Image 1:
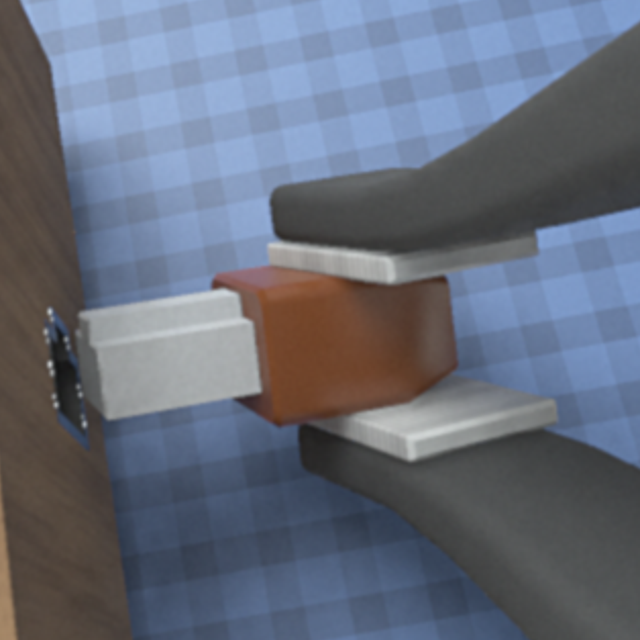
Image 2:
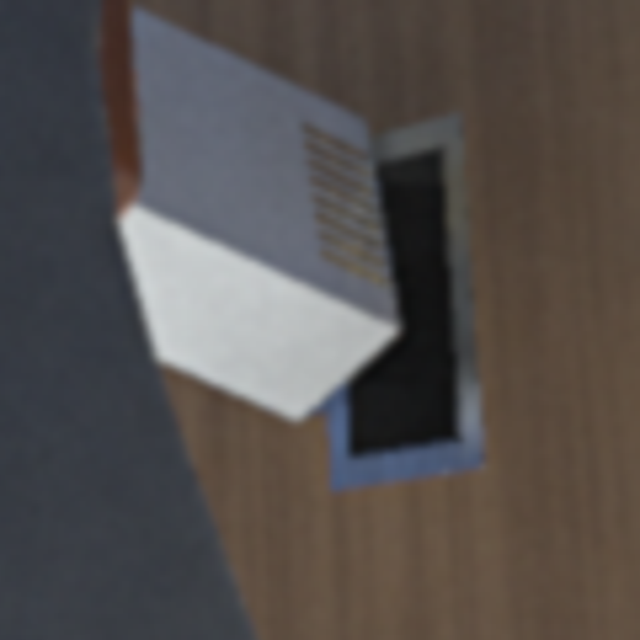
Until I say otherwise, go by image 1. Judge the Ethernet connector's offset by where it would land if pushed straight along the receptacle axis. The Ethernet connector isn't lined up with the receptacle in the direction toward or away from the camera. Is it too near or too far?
Too far
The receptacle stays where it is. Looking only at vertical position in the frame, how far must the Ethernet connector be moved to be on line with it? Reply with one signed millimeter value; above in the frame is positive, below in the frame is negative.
-1.0 mm
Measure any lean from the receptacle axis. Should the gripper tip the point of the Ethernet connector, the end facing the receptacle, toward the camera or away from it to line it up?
Away from it
